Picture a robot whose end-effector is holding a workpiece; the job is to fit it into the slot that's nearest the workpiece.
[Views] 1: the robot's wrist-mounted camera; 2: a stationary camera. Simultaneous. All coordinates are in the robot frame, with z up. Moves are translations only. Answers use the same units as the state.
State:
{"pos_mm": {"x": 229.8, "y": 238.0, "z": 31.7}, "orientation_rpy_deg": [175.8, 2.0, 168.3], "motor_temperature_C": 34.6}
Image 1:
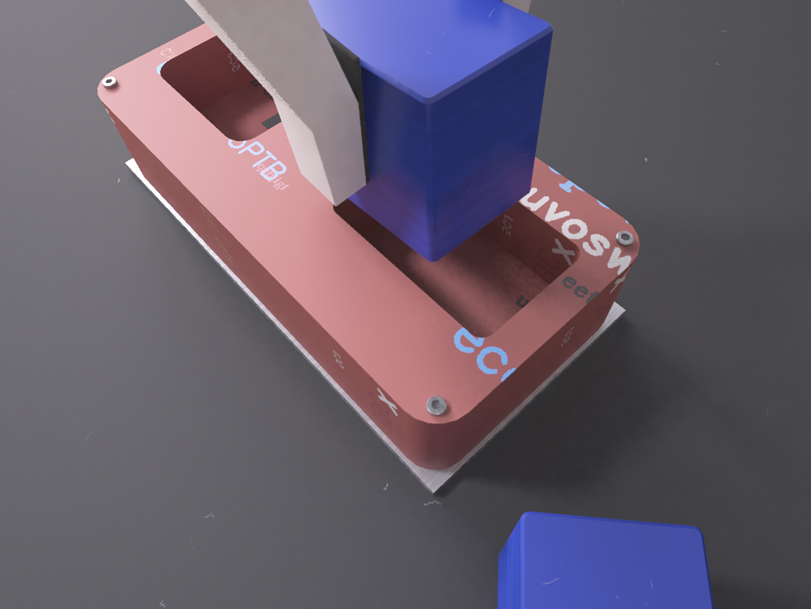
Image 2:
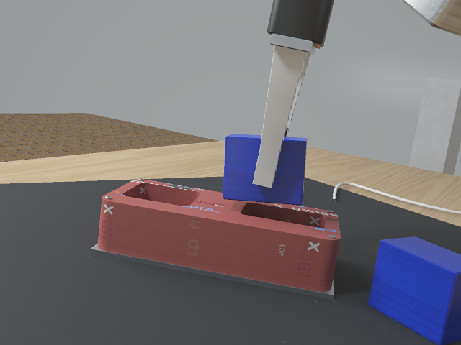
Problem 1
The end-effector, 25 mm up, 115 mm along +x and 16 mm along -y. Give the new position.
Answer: {"x": 344.8, "y": 222.0, "z": 56.7}
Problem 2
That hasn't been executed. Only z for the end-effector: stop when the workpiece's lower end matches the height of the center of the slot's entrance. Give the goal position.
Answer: {"x": 229.8, "y": 238.0, "z": 22.5}
